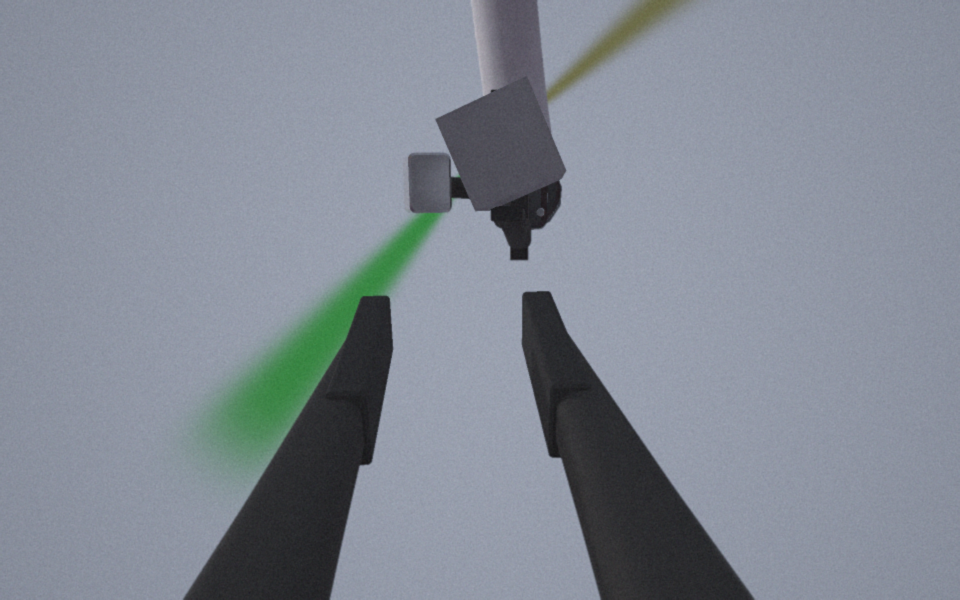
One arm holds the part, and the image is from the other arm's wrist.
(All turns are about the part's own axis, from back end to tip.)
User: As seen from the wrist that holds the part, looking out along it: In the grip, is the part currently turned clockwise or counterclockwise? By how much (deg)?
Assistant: 23° clockwise

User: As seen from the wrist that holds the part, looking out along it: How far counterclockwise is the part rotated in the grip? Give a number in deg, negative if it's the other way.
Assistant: -23

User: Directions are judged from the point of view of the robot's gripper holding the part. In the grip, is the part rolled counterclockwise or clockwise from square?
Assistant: clockwise

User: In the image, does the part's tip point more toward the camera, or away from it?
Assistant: toward

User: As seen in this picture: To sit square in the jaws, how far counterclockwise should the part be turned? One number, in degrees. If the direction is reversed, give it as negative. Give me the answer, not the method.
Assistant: -23
